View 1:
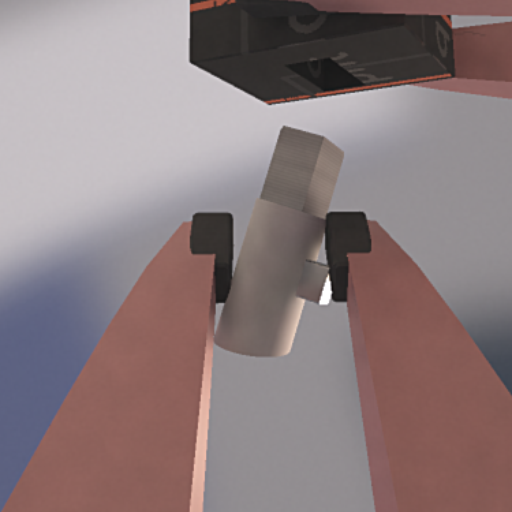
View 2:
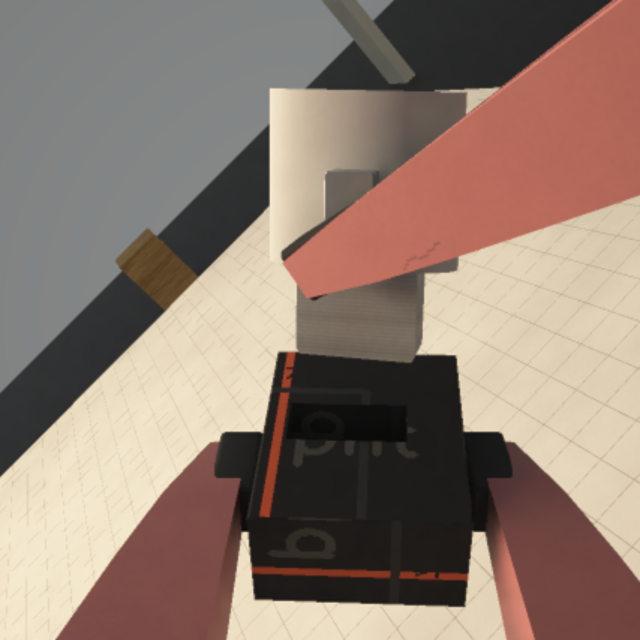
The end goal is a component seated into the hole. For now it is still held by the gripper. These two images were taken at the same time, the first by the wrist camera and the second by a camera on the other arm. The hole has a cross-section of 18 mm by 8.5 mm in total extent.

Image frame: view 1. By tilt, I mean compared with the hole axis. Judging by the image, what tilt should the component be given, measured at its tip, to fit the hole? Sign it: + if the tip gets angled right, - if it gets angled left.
-18°
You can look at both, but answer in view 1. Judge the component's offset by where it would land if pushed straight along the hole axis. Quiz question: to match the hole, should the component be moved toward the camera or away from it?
Away from it
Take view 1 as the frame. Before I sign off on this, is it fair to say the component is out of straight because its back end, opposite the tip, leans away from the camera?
Yes
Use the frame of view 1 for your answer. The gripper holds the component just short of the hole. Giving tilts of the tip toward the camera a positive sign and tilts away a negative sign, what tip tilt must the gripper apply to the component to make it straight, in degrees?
-7°
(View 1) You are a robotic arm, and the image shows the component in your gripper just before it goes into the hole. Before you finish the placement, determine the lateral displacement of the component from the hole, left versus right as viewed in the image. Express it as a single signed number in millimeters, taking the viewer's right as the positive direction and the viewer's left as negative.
-2.4 mm
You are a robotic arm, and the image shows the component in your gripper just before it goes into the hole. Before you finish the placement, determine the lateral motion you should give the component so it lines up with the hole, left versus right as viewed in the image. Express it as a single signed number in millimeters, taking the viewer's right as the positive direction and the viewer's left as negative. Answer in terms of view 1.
+2.4 mm
